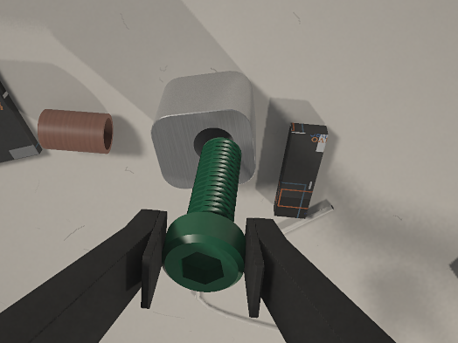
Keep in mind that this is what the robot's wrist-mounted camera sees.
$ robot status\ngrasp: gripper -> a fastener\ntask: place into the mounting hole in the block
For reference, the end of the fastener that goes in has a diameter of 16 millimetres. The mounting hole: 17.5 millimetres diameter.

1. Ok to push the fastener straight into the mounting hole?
No. Swing the fastener's rear end 2.4° to the right, pivoting on its leading end. Shift the fastener 3.3 mm to the left and 7.3 mm further from the camera. Then push it straight in.
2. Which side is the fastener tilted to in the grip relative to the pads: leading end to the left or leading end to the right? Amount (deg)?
right, 4.1°
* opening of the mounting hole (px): (214, 145)
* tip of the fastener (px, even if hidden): (221, 153)
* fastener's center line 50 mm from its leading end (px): (205, 247)
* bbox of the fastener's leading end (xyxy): [202, 137, 240, 169]
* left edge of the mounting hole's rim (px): (193, 143)
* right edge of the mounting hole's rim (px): (234, 147)
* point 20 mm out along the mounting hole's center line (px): (210, 174)
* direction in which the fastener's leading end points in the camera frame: [0.14, -0.66, 0.74]
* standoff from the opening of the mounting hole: 15.9 mm
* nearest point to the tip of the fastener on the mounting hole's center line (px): (211, 167)
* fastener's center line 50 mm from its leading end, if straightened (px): (211, 247)
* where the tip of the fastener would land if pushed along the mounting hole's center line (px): (223, 131)
